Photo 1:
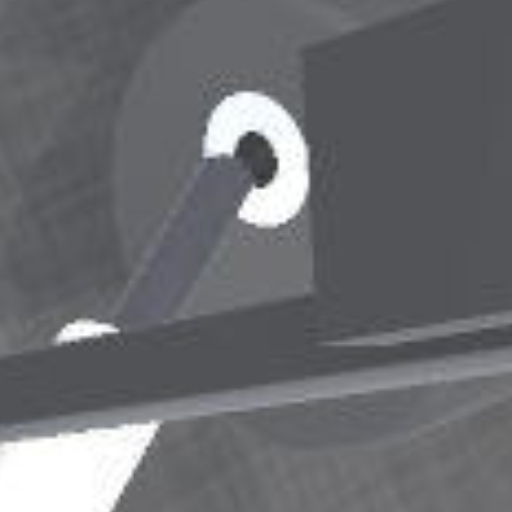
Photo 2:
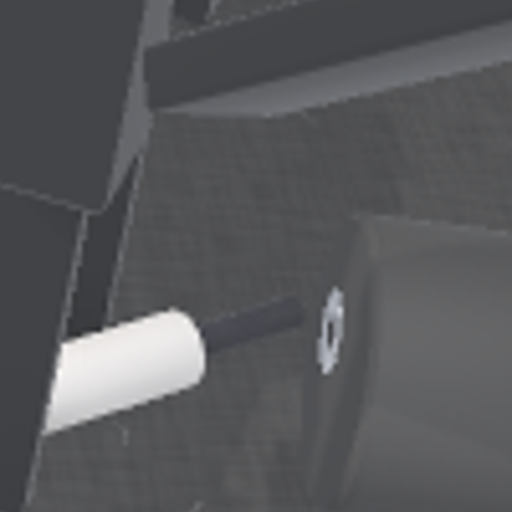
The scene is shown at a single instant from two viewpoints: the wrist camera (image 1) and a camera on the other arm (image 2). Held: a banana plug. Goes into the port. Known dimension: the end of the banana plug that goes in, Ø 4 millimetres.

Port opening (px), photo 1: [256, 159]
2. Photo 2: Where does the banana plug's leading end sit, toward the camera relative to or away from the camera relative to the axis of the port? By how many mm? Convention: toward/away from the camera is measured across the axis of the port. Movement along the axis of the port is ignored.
Toward, 1.3 mm
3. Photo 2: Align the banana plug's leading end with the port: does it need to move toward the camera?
No
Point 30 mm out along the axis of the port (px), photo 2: [82, 301]
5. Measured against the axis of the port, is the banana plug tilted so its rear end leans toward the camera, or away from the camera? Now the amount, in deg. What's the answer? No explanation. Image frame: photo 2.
Toward, 29°
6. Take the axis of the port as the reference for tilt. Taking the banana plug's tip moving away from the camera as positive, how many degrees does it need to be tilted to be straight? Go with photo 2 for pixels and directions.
-29°
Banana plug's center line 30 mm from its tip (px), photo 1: [38, 500]
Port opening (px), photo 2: [331, 331]
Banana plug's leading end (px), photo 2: [297, 310]
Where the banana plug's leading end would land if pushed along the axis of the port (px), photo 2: [335, 315]
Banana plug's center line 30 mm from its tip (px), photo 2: [95, 375]
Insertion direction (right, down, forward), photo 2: [0.99, 0.12, 0.02]
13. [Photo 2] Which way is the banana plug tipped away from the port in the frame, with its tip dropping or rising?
rising
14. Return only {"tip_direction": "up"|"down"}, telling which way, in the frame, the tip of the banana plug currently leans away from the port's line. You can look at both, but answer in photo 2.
{"tip_direction": "up"}
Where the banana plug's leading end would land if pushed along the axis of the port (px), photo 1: [278, 150]
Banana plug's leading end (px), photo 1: [231, 167]
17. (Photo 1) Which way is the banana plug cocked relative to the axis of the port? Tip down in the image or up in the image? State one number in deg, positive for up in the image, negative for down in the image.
35
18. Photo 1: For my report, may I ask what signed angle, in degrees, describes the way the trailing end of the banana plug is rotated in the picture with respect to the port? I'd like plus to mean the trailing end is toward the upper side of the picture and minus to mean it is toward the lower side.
-35°
